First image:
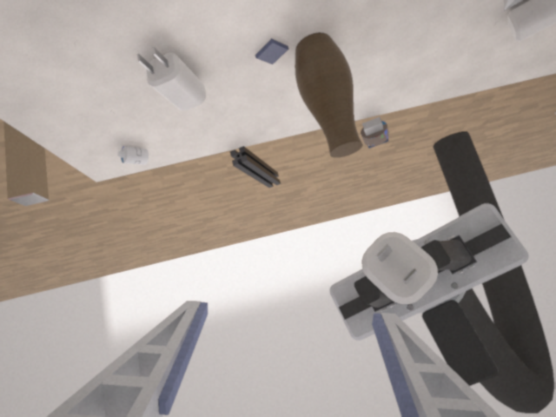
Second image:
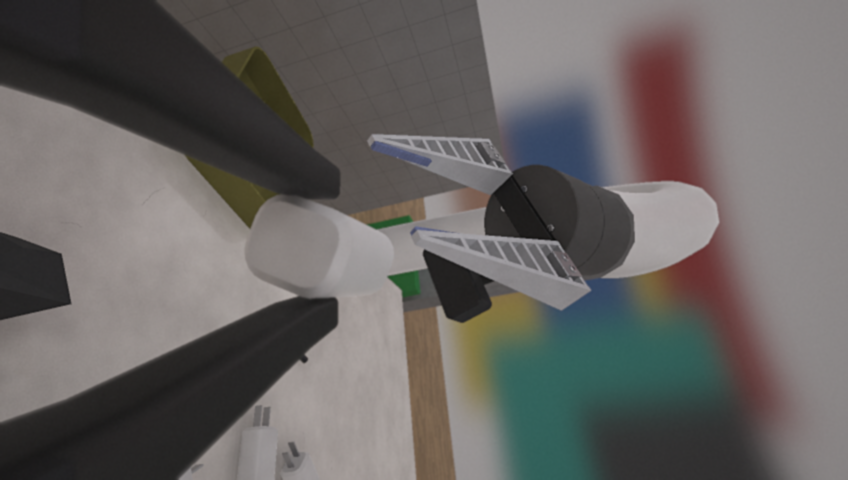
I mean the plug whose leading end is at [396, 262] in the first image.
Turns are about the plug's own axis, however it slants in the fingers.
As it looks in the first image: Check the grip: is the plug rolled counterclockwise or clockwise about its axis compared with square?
Counterclockwise
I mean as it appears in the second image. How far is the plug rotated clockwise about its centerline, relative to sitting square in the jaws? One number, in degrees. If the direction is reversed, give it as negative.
19
